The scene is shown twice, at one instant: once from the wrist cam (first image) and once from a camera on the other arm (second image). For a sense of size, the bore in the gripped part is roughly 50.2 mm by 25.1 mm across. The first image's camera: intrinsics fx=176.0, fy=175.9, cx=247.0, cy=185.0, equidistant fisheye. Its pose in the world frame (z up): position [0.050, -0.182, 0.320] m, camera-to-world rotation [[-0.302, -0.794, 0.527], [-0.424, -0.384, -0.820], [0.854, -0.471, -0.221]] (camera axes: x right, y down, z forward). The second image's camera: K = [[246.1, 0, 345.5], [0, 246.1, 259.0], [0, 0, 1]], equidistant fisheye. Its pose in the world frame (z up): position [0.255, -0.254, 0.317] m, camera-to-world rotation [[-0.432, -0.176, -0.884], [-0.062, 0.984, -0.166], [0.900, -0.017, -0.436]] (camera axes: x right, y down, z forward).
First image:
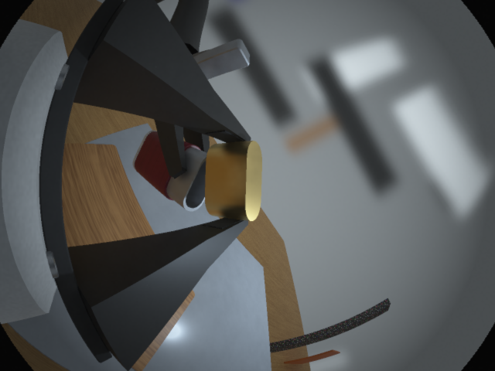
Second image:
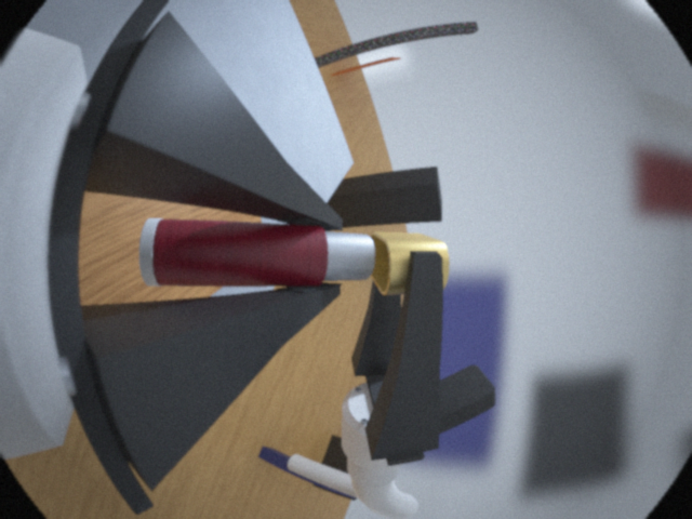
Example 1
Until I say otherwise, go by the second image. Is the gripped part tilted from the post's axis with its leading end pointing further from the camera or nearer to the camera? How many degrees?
Further, 21.2°

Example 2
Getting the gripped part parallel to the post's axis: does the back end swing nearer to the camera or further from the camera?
Further

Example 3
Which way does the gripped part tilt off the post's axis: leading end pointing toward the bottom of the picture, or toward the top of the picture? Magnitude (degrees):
Down, 1.2°

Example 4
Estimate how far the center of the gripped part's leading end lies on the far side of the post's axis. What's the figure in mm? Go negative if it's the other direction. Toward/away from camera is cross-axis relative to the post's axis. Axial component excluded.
-8

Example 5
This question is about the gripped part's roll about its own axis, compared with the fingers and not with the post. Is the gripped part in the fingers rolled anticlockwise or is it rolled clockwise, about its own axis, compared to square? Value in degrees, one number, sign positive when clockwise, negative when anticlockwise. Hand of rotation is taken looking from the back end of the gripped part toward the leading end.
0.0

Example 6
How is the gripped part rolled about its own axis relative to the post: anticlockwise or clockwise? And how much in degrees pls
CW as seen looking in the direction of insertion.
Anticlockwise, 13.1°

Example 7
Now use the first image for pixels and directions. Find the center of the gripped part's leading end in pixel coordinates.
[216, 179]

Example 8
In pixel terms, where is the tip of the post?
[202, 184]

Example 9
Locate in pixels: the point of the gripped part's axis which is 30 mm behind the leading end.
[254, 180]

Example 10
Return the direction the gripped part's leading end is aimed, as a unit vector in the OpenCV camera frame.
[-0.92, -0.03, 0.40]

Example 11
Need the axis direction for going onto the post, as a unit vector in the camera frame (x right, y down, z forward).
[-0.80, -0.38, 0.46]

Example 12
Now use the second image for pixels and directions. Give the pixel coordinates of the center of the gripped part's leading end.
[377, 260]

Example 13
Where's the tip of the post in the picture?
[350, 257]

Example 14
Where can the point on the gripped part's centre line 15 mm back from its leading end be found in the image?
[403, 260]

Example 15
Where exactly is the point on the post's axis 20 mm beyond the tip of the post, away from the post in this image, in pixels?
[380, 258]

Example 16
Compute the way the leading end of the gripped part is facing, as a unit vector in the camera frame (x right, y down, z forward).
[-1.00, 0.00, -0.09]

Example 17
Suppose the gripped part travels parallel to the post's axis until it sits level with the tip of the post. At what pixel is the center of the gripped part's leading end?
[358, 260]

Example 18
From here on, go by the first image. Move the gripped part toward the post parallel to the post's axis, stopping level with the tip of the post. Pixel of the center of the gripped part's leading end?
[205, 174]
